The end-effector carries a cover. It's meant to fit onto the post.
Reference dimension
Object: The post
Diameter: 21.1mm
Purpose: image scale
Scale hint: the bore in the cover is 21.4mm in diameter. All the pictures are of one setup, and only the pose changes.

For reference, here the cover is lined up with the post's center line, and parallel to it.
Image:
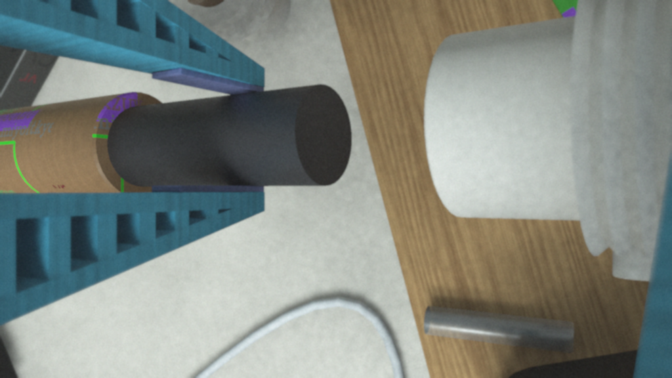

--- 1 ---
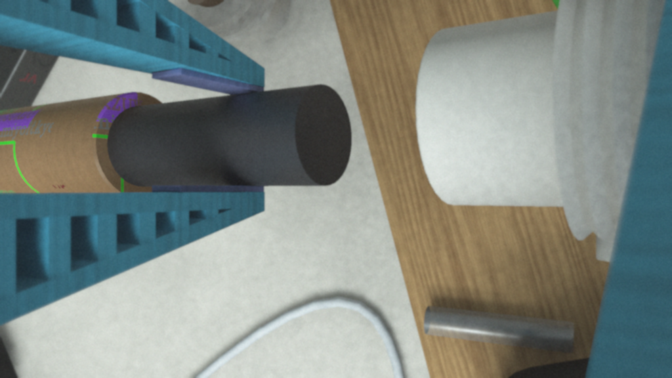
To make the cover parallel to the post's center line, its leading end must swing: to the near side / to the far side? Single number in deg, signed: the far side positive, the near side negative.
0
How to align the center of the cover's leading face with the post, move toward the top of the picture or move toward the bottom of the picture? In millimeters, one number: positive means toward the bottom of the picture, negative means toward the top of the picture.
1.7
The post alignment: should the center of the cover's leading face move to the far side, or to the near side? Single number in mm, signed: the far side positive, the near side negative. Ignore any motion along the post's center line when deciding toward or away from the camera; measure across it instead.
-3.1
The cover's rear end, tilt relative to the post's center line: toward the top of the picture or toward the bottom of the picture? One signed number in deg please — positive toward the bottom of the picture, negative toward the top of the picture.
0
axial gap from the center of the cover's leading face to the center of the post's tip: 26.8 mm

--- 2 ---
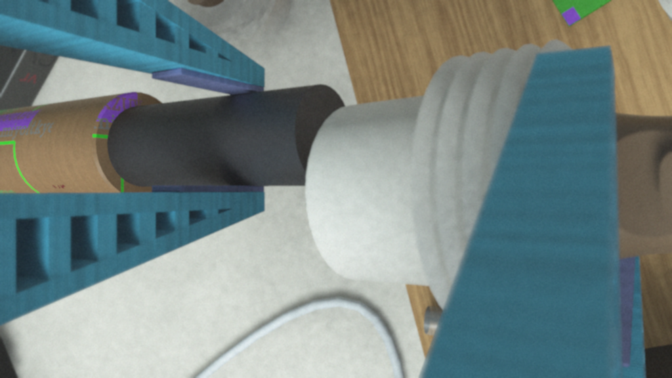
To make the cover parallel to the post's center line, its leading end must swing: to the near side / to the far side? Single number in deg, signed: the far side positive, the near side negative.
-3
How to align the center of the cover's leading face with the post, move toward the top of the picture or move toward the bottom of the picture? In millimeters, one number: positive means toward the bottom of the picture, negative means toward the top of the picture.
-11.5
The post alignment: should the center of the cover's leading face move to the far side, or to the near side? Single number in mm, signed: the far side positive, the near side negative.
6.9
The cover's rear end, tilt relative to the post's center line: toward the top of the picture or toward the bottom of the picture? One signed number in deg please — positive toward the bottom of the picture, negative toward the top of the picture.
-2
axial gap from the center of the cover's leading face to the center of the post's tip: 11.7 mm

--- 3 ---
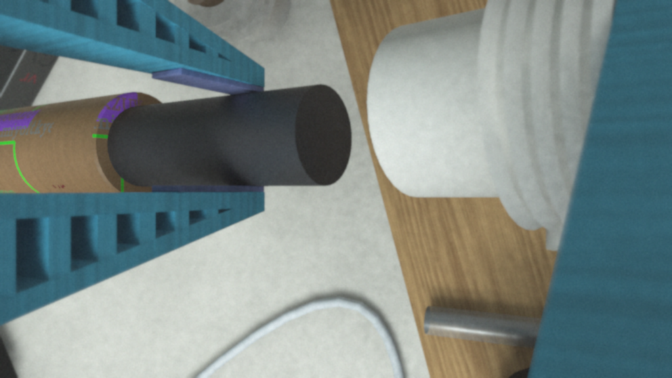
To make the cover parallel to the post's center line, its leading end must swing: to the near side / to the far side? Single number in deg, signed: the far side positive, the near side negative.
-5
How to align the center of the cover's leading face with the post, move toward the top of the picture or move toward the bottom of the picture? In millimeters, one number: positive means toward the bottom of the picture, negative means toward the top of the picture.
3.3
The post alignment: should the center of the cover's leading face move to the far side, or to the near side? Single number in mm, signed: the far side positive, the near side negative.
-2.1
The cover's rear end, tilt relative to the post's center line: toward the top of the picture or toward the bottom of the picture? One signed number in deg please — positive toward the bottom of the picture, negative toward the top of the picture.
-1
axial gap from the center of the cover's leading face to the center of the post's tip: 19.7 mm

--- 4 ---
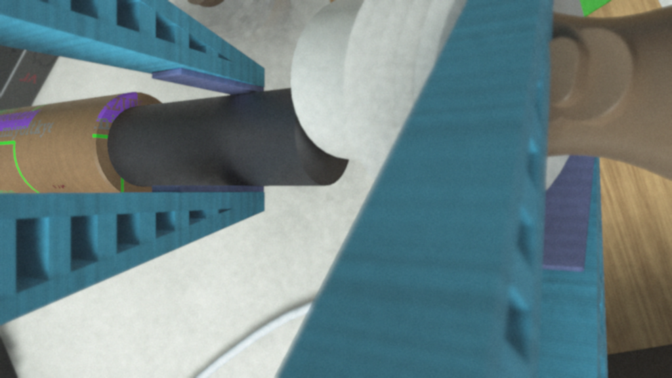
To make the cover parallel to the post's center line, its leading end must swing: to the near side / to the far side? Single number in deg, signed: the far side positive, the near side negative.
-19
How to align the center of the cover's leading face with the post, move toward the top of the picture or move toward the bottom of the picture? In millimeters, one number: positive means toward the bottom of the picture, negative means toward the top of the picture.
10.7
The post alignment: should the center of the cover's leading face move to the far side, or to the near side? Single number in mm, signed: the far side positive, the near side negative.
-4.2
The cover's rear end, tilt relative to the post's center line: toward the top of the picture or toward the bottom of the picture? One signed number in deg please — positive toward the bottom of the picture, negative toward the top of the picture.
7
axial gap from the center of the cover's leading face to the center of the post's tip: 5.9 mm

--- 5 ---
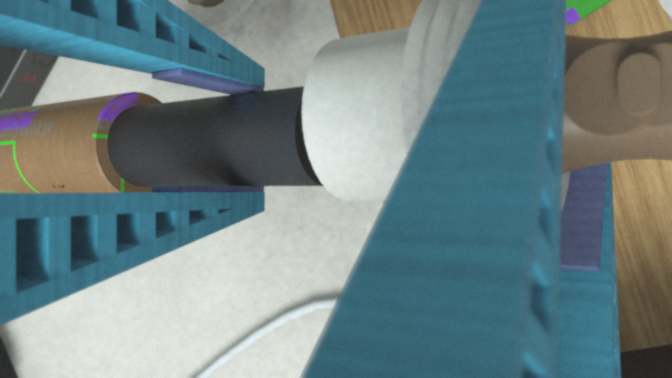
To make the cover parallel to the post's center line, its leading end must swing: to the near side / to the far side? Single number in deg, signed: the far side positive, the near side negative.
0
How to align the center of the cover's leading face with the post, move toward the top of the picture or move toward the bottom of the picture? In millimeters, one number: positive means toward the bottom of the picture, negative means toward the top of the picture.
2.6
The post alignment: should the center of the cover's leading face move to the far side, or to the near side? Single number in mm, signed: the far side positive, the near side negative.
-0.5
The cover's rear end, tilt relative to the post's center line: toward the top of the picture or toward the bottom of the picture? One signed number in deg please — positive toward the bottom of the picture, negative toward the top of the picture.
0
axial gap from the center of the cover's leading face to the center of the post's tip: 5.5 mm
